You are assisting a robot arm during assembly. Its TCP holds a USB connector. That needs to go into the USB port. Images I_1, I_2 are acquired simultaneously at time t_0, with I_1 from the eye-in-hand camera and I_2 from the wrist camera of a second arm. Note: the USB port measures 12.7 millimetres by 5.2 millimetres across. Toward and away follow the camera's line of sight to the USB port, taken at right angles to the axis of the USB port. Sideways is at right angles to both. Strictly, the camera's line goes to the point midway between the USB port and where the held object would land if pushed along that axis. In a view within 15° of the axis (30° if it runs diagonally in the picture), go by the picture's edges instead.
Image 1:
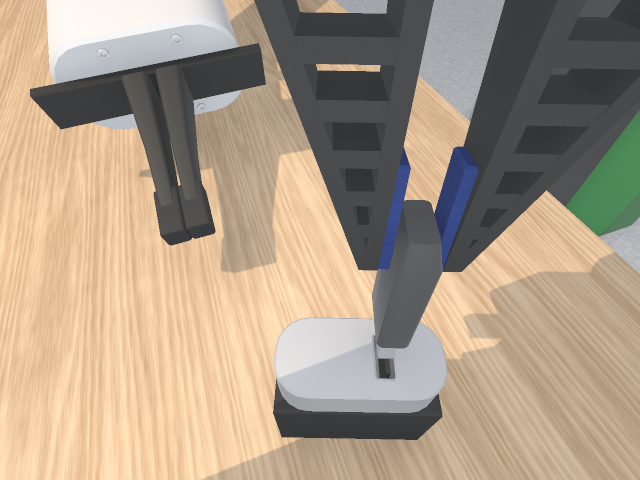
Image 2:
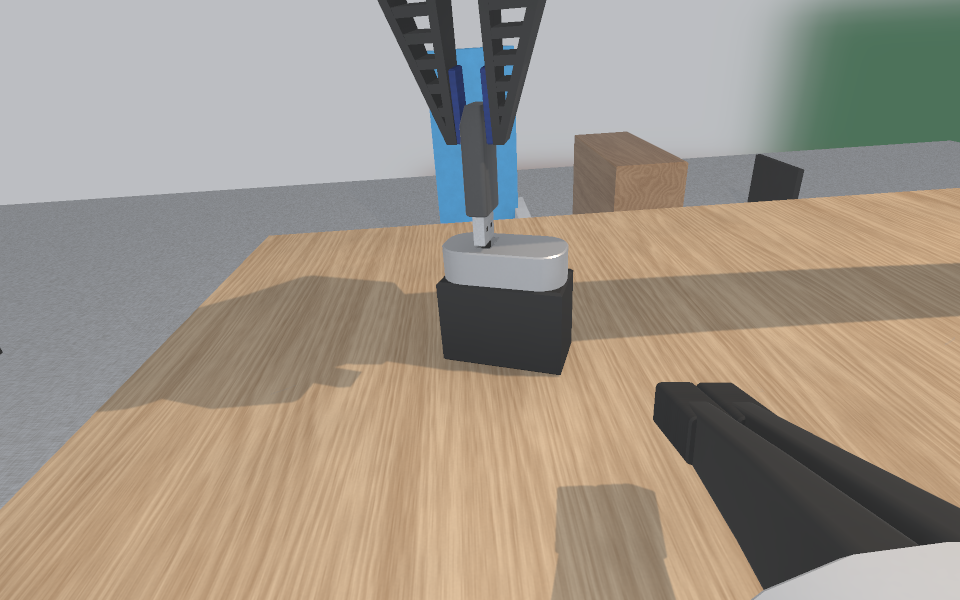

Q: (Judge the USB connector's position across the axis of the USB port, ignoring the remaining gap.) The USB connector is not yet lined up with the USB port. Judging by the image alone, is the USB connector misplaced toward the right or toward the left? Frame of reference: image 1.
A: Toward the left

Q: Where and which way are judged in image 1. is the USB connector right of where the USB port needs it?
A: no

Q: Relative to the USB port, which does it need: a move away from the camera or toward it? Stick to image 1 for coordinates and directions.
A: toward
